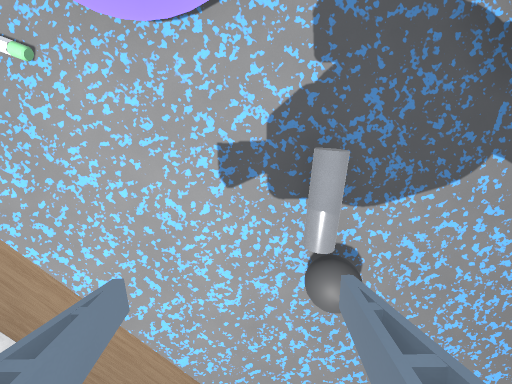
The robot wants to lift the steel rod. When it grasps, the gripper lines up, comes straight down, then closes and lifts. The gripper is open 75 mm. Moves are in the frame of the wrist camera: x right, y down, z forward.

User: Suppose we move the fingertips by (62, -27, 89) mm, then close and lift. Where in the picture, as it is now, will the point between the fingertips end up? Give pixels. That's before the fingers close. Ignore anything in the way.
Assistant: (332, 204)

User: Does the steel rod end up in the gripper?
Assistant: No

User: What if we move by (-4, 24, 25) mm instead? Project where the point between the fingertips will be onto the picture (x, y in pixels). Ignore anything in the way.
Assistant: (228, 324)

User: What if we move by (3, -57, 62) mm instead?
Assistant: (248, 156)

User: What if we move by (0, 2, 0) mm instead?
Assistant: (232, 298)

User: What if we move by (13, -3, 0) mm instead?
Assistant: (269, 284)

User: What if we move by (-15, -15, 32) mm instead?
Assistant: (207, 236)

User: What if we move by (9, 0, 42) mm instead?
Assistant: (258, 260)

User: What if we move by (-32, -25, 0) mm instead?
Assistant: (142, 222)
